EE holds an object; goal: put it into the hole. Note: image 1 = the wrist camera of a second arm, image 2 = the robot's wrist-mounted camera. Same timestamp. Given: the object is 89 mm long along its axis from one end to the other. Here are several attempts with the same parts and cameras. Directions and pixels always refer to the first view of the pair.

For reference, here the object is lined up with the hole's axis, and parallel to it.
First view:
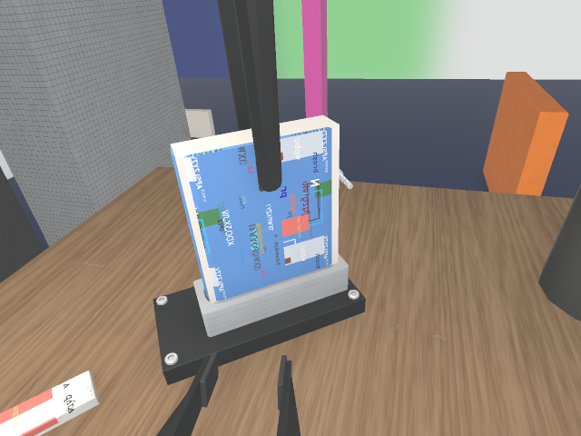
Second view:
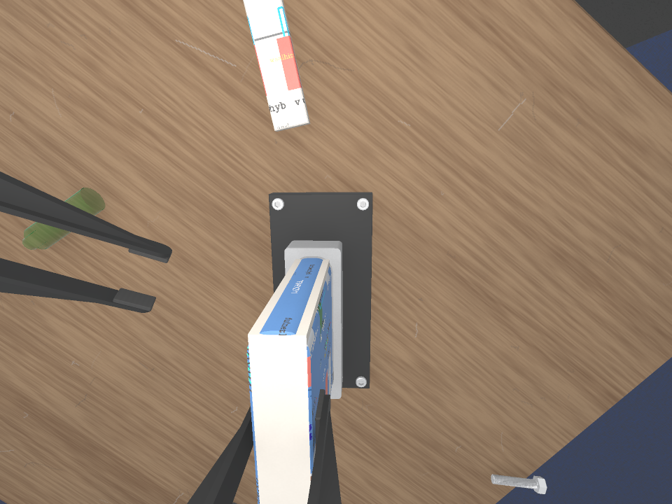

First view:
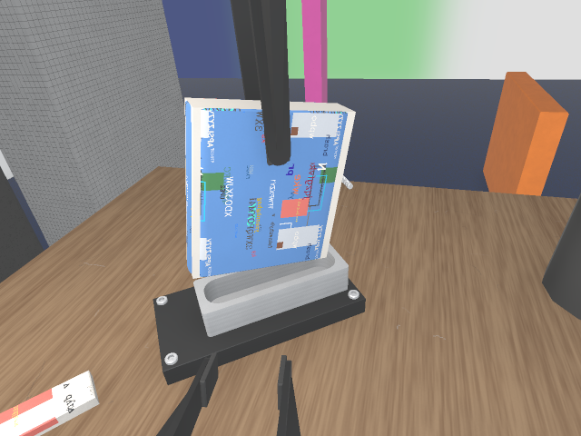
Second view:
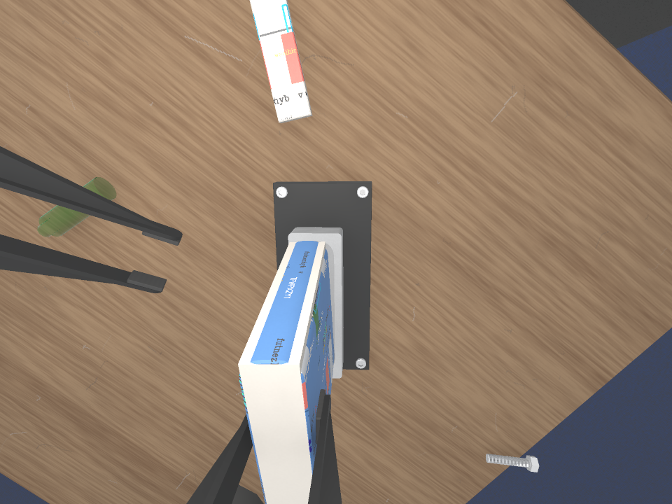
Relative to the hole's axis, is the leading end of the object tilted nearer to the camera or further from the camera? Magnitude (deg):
3° nearer
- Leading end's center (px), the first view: [258, 258]
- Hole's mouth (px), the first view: [271, 273]
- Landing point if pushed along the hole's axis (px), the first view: [261, 277]
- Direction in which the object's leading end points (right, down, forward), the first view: [-0.12, 0.87, 0.47]
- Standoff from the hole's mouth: 14.5 mm

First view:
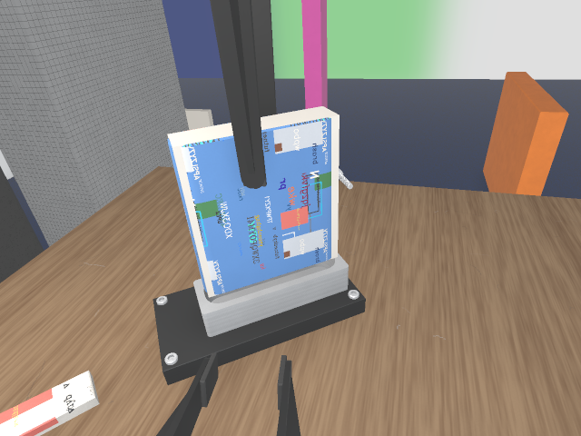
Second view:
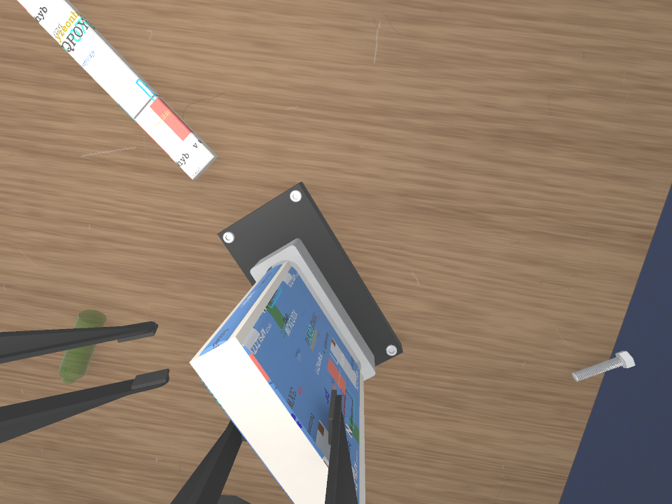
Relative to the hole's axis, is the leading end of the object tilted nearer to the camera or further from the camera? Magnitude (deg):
0°
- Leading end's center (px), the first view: [270, 267]
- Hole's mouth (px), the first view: [271, 273]
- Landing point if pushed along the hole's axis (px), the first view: [271, 273]
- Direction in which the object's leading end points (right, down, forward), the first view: [0.06, 0.84, 0.54]
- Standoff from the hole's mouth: 5.3 mm

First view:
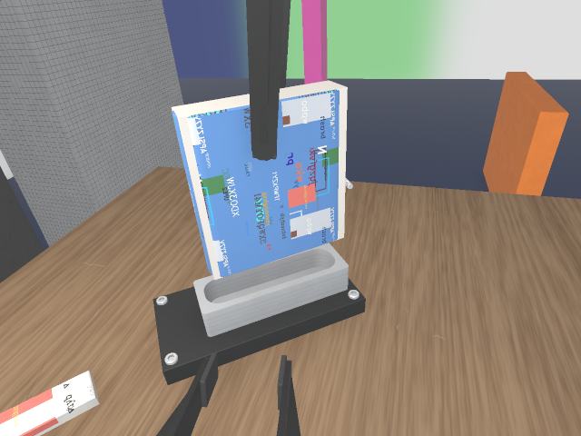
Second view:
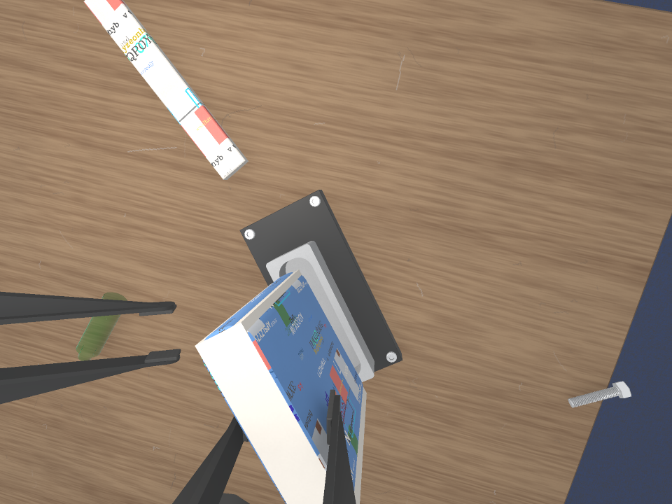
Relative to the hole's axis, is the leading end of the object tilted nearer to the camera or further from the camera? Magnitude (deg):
0°
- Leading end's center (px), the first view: [276, 249]
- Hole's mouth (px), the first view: [271, 273]
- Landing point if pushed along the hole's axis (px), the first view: [278, 271]
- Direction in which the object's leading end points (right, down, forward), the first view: [0.06, 0.84, 0.54]
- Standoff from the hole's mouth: 17.6 mm

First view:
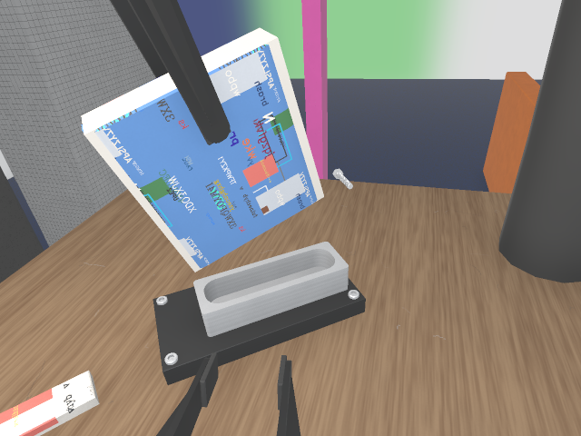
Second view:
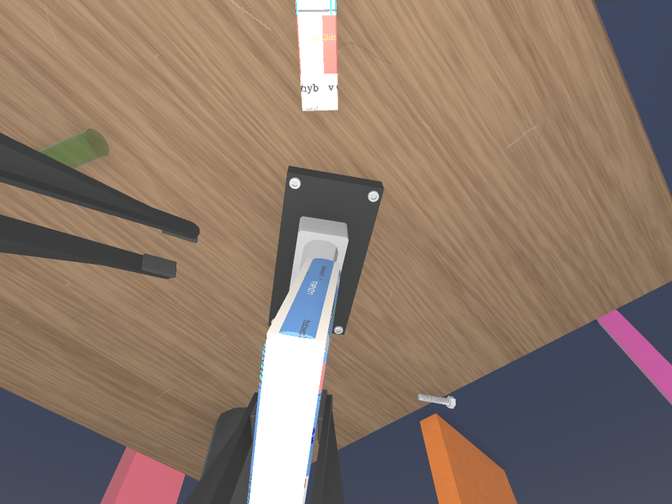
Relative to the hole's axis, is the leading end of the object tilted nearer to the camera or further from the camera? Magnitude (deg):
12° further
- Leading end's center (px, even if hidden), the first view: [254, 224]
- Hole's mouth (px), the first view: [271, 273]
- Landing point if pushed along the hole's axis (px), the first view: [261, 275]
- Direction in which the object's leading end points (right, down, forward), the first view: [0.27, 0.66, 0.70]
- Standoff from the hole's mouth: 37.8 mm
